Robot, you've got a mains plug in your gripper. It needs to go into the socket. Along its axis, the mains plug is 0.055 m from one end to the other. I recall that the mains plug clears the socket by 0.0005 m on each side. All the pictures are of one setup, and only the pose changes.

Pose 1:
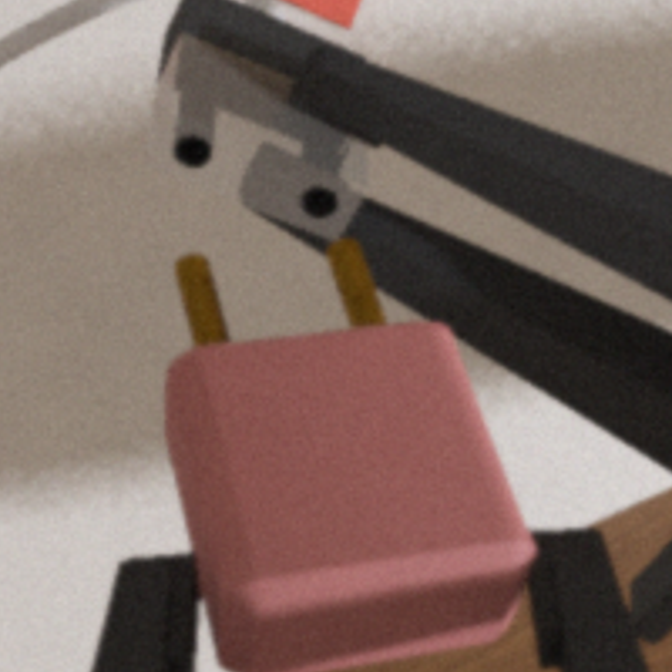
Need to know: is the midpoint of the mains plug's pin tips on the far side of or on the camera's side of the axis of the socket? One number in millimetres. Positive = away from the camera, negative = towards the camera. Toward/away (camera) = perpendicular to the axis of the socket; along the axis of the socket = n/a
-6
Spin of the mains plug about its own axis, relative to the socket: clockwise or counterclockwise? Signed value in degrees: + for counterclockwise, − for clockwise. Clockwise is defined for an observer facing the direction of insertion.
21
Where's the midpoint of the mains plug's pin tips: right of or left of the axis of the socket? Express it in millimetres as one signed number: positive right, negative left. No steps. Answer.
2
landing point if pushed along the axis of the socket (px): (273, 140)

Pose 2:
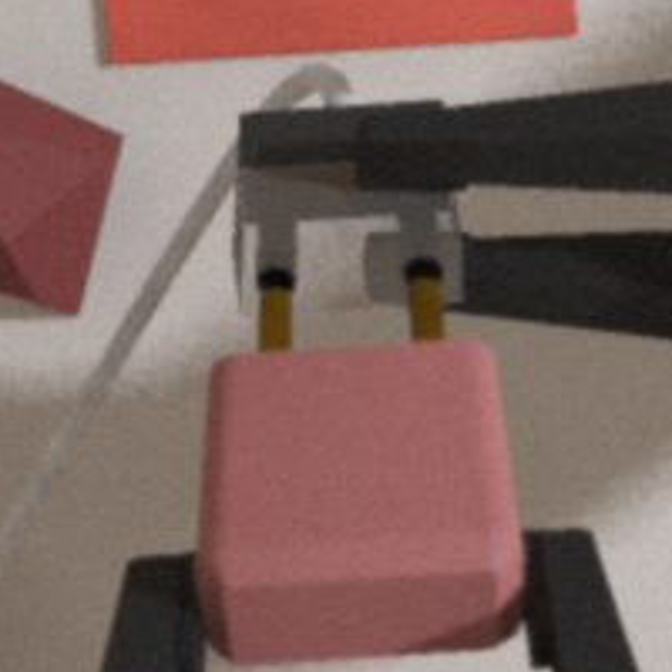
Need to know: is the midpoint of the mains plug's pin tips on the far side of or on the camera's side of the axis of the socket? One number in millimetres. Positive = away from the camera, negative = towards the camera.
0
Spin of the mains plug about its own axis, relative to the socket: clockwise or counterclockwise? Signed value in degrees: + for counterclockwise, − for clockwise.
0
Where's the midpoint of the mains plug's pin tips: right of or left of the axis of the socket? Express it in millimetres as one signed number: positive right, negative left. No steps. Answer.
0
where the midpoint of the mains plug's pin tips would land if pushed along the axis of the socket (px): (349, 278)

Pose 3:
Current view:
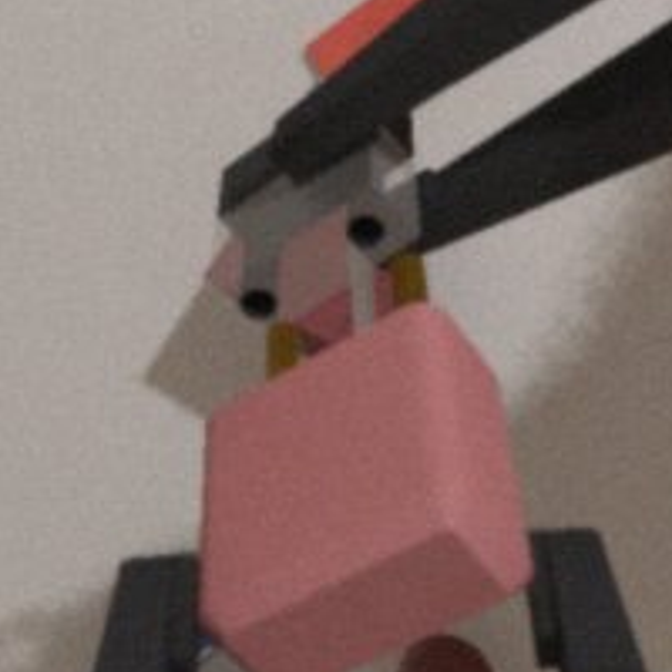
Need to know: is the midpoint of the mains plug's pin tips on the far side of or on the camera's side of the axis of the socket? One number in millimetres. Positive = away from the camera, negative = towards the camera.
-4
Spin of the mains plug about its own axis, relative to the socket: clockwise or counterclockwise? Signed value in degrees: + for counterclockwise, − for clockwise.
-6
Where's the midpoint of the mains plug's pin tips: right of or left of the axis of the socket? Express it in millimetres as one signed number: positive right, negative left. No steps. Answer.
4
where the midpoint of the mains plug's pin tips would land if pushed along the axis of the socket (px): (344, 243)

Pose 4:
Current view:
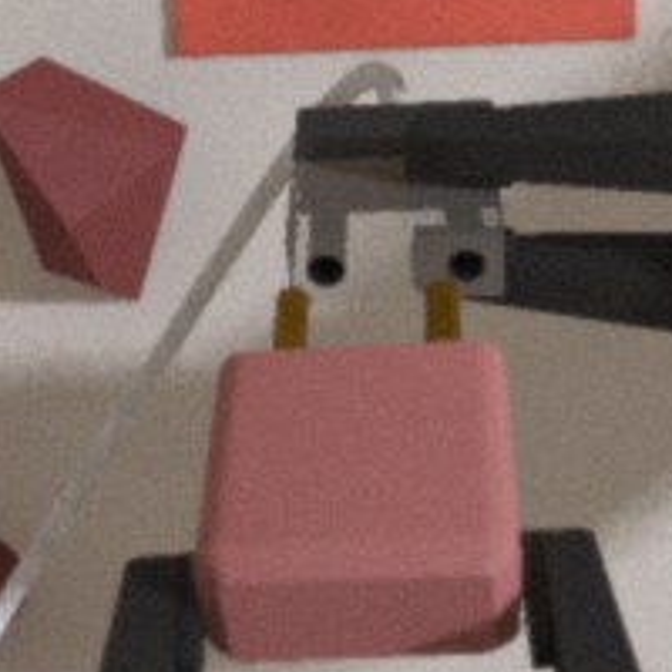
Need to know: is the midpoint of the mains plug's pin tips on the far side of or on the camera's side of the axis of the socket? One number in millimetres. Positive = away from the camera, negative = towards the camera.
-5
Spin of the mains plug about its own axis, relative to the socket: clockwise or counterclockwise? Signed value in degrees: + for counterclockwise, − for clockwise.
1
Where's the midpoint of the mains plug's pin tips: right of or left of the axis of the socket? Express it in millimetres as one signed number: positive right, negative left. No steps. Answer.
-4
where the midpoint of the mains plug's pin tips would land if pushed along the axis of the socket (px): (368, 240)

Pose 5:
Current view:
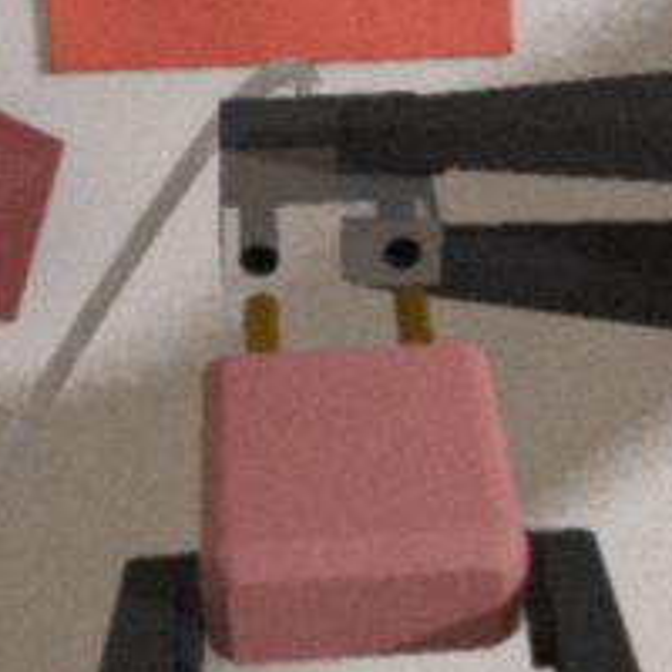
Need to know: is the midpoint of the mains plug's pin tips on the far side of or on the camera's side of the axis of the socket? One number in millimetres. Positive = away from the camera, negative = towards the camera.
0
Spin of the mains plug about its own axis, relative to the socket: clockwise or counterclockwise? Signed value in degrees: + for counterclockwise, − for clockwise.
0
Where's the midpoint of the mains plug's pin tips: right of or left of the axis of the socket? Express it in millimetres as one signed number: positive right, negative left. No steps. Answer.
0
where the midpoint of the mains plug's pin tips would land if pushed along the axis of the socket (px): (331, 257)

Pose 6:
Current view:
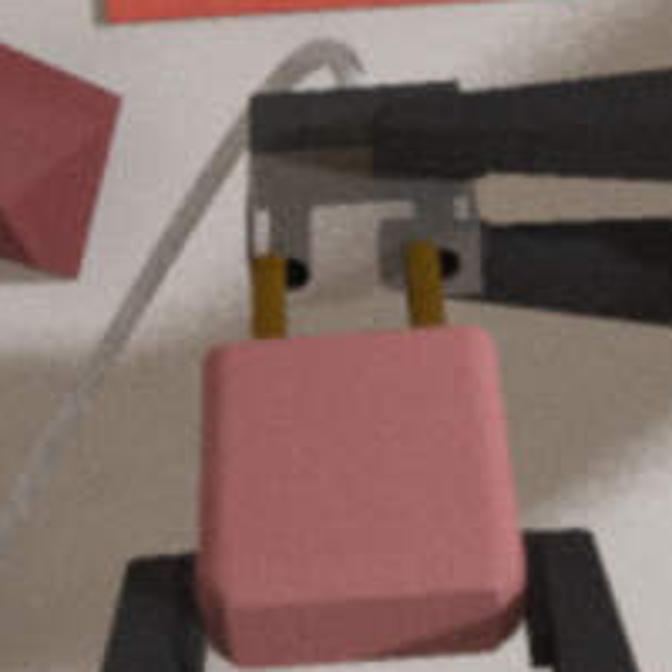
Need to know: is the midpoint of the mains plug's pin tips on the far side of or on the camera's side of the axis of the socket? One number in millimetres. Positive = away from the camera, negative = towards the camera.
-2
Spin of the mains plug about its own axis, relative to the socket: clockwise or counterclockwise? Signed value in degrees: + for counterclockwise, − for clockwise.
0
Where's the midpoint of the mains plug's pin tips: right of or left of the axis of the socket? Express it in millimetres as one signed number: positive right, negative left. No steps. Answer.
-3
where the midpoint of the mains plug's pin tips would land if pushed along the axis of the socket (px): (343, 255)

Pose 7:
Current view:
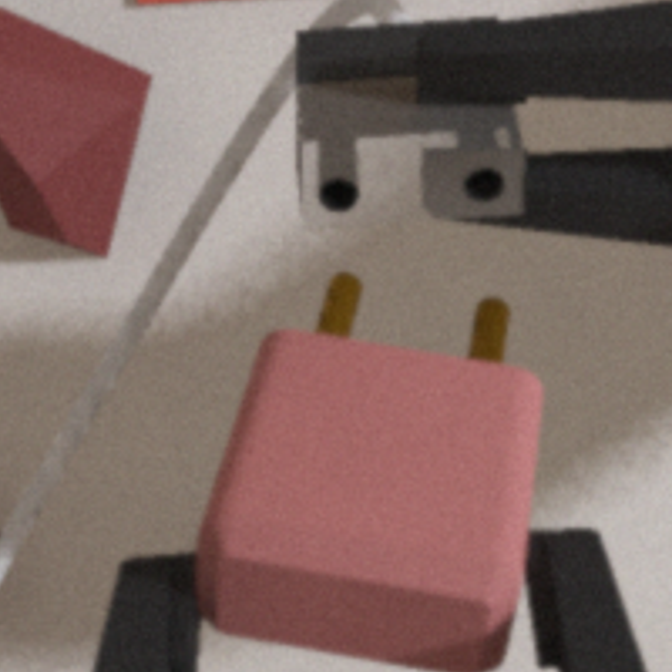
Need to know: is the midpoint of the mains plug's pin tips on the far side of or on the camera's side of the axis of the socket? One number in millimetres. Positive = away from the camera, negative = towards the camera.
7
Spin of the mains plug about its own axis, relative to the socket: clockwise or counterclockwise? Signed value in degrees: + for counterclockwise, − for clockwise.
-9
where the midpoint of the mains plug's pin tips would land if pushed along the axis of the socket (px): (413, 234)

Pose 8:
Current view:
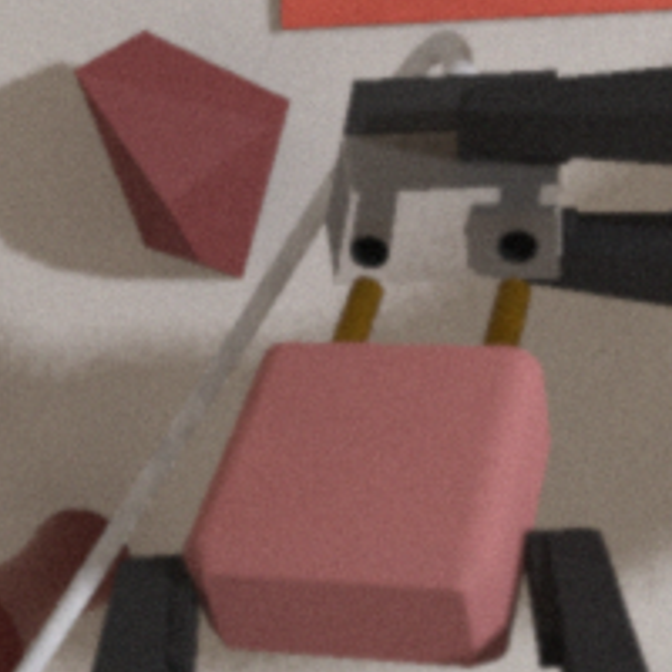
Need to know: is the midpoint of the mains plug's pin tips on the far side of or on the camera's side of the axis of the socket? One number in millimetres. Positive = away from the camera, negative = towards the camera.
2
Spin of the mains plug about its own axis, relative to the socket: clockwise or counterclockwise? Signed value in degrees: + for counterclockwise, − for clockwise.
3
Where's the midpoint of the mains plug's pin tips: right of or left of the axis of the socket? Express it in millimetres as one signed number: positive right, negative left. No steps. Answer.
0
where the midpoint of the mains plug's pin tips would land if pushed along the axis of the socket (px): (443, 263)
